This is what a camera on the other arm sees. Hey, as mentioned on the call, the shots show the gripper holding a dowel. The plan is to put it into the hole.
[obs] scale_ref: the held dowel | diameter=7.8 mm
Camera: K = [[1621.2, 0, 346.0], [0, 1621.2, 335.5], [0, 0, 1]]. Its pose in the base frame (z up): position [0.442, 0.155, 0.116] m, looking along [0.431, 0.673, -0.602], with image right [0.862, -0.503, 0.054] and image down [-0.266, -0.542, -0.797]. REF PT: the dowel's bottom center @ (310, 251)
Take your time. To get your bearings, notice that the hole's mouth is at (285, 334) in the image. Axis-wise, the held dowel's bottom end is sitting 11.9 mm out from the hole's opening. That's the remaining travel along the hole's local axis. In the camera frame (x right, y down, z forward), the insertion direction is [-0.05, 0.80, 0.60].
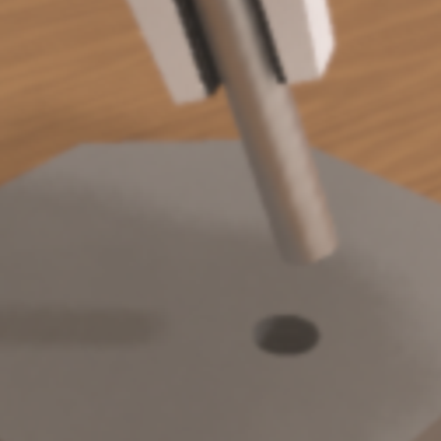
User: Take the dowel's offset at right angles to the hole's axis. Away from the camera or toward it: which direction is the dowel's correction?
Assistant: Toward the camera.

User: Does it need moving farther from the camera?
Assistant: No.

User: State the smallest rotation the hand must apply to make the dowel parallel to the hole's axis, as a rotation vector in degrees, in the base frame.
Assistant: [13, 14, 0]

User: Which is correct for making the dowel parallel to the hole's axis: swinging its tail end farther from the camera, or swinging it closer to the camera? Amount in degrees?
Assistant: 4° closer

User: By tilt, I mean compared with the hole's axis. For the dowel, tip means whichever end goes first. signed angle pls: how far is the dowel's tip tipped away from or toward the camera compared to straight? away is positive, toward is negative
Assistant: -4°

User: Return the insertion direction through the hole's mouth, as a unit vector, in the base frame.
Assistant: [0.00, 0.00, -1.00]

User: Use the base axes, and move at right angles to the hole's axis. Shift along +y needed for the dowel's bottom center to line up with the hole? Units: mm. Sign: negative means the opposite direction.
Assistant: -0.7

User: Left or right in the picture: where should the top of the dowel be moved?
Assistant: Right

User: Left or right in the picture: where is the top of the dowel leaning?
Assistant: Left
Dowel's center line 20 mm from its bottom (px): (265, 114)
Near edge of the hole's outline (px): (284, 355)
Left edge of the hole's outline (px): (251, 333)
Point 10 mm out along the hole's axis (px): (288, 273)
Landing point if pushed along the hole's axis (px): (306, 324)
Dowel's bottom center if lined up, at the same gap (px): (288, 260)
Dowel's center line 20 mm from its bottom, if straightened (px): (316, 115)
